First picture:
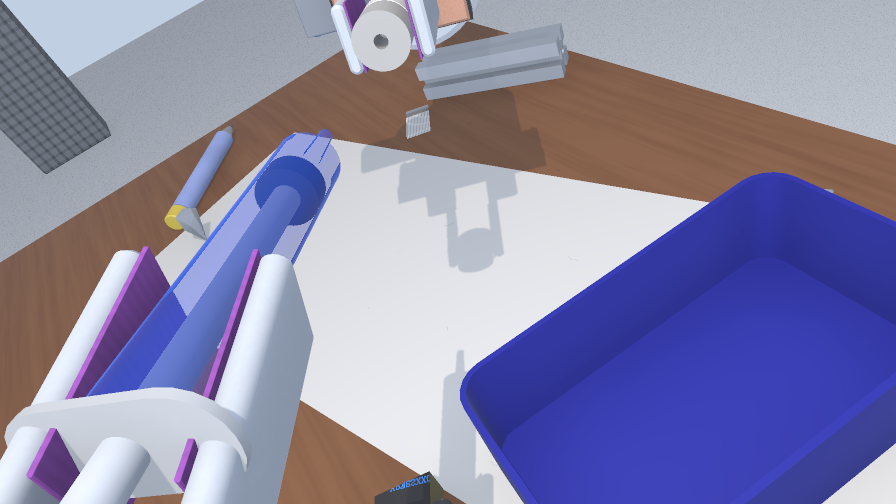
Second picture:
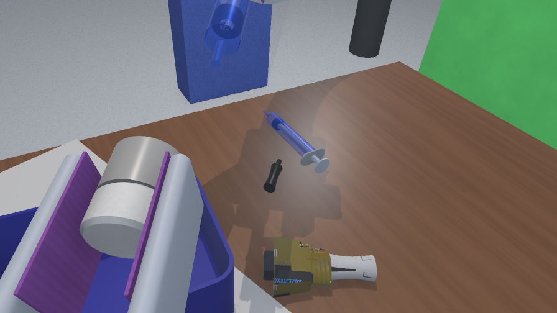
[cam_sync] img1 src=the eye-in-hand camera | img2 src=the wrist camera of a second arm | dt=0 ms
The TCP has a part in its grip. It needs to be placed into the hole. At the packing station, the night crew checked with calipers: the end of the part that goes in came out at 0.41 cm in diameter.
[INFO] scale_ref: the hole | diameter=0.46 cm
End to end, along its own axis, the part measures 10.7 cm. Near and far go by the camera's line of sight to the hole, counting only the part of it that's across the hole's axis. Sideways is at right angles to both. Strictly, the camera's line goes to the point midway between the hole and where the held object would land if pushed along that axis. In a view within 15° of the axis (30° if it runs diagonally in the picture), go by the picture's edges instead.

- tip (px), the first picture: (325, 135)
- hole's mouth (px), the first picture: (381, 41)
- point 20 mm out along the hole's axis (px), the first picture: (372, 62)
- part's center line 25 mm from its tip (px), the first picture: (296, 182)
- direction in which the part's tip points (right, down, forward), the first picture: [0.07, -0.55, 0.83]
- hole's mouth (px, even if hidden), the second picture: (150, 160)
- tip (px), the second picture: (215, 63)
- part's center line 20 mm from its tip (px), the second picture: (224, 33)
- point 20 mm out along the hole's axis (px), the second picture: (167, 109)
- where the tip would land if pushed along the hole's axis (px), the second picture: (188, 174)
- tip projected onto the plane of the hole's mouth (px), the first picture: (359, 67)
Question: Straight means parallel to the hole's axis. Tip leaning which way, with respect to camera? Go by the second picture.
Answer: Away from the camera.
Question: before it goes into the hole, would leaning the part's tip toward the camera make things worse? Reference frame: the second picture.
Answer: no
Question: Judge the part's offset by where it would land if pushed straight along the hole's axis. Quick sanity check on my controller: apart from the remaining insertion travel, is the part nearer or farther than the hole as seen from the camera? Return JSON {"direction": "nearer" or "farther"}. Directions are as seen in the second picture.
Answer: {"direction": "farther"}
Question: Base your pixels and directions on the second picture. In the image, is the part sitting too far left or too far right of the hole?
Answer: Right
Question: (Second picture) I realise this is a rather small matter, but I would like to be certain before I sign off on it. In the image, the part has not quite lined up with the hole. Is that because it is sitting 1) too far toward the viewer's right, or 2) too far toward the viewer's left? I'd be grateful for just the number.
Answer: 1
